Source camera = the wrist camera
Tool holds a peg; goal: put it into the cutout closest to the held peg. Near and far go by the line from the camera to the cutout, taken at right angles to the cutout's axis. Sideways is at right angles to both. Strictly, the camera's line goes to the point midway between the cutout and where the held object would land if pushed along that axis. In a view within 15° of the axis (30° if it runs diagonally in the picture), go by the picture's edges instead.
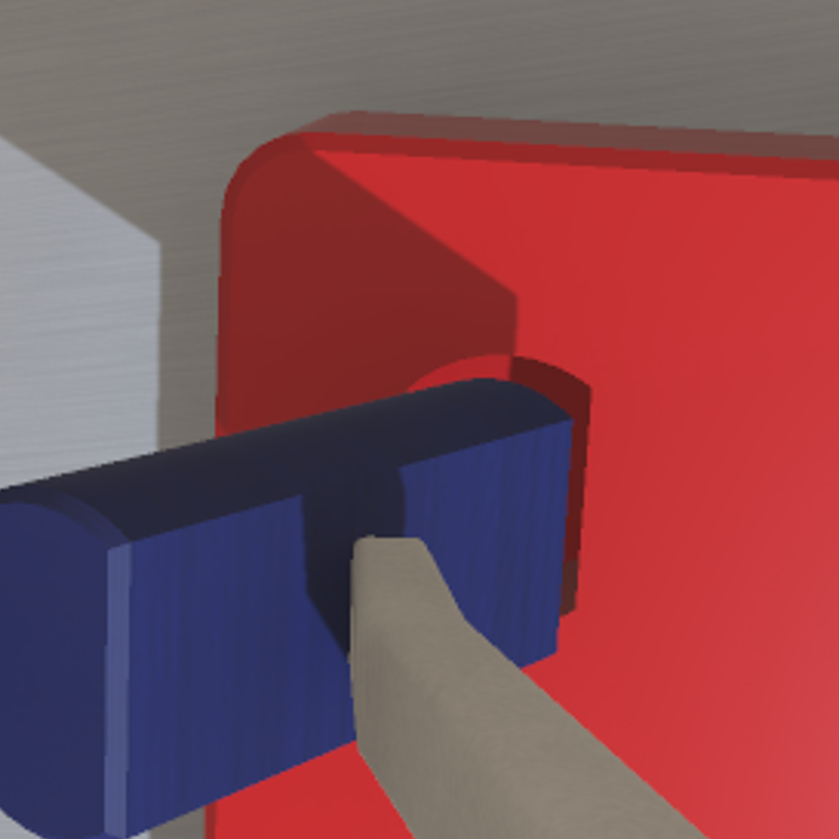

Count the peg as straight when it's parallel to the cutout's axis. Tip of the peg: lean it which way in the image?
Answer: Left
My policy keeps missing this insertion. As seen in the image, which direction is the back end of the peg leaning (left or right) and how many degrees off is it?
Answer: Left, 25 degrees
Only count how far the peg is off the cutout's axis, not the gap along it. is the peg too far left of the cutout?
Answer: no
